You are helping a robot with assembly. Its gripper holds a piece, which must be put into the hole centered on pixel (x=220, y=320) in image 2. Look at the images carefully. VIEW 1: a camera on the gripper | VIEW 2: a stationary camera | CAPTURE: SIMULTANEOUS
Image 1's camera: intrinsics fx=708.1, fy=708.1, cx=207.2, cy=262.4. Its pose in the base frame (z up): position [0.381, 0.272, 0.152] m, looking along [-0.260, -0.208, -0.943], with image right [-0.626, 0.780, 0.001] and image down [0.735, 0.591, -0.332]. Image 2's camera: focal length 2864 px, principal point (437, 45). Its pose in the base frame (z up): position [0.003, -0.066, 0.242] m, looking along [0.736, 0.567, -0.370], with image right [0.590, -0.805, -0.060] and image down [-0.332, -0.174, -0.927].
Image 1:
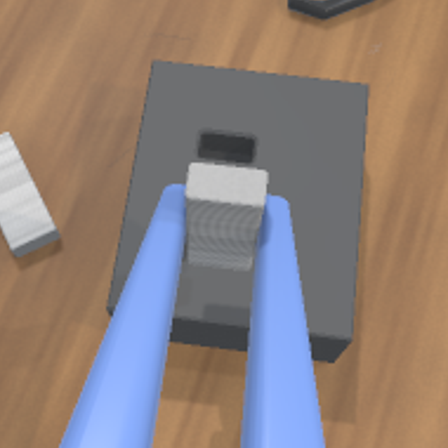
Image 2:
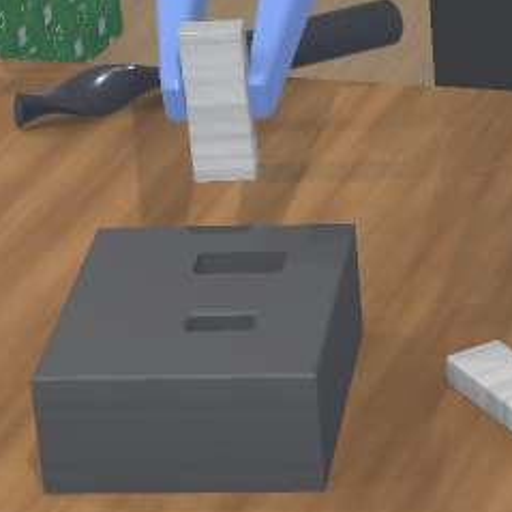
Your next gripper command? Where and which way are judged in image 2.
Move the piece 3.6 mm to the left and 28.5 mm nearer to the camera. Then guide it straight in.
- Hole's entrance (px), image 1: (226, 146)
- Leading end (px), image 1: (220, 253)
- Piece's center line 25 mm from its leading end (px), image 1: (225, 192)
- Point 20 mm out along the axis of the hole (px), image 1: (229, 92)
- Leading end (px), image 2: (227, 175)
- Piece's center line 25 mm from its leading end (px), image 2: (212, 43)
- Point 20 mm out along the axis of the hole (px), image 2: (209, 213)
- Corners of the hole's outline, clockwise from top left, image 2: (190, 312), (256, 311), (251, 328), (184, 329)
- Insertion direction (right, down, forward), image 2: [0.06, 0.93, 0.37]
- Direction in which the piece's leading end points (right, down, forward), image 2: [0.07, 0.93, 0.37]
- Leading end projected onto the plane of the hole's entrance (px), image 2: (234, 246)
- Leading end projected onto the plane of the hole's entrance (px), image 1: (219, 277)
